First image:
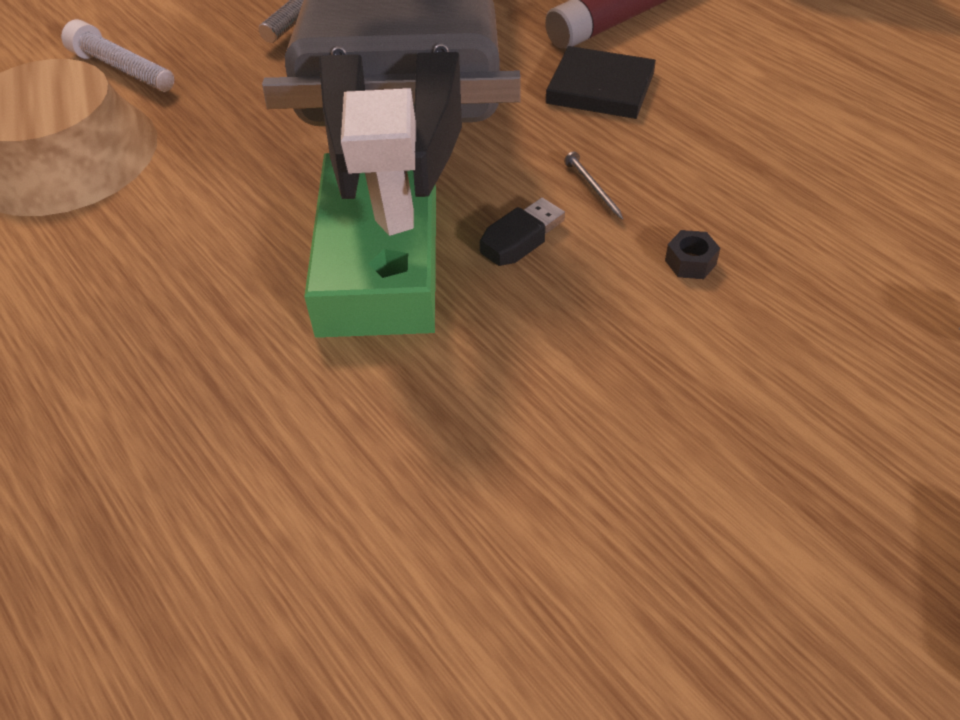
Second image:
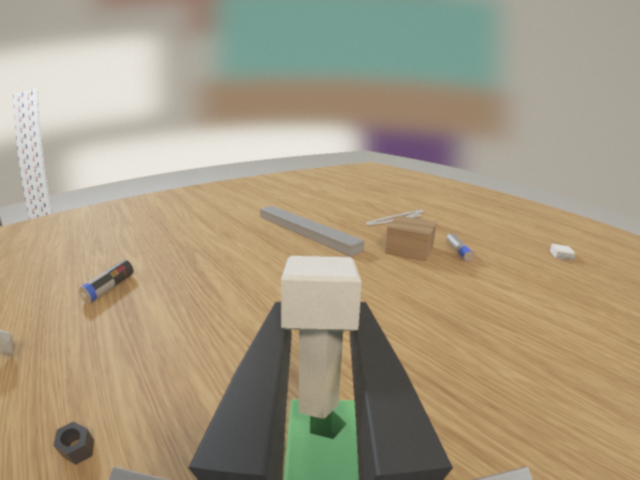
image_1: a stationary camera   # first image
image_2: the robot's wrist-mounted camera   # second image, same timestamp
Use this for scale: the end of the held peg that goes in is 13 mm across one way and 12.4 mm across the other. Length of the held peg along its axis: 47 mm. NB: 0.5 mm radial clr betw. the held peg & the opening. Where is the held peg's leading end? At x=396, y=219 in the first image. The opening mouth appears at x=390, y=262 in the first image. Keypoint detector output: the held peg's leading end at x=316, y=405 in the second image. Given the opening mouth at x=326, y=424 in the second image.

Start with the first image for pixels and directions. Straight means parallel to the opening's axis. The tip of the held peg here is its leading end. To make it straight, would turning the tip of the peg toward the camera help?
Yes

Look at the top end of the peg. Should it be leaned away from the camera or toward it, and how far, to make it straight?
Away from the camera, 9 degrees

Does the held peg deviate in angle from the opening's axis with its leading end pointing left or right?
Right

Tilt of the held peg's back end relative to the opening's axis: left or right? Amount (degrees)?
2° left

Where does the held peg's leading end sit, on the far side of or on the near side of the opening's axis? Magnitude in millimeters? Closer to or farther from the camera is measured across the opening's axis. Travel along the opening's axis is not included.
4 mm to the far side

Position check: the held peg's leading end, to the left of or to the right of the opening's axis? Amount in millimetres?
4 mm right

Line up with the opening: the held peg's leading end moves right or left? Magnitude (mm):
4 mm left

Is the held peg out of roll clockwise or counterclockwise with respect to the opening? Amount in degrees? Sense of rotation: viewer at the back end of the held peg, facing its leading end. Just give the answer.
0°
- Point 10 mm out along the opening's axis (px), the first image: x=386, y=240
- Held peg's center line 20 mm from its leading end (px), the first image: x=388, y=177
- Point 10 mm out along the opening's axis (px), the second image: x=327, y=406
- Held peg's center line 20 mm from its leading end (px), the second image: x=318, y=353
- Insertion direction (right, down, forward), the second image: [-0.01, 0.93, 0.37]
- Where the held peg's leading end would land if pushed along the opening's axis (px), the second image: x=316, y=432
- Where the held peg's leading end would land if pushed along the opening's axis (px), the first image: x=400, y=254

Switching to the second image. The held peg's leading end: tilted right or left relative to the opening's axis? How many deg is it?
1° left

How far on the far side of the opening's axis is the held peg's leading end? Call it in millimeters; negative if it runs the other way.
-4

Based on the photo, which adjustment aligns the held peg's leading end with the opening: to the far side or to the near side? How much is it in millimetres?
4 mm to the far side
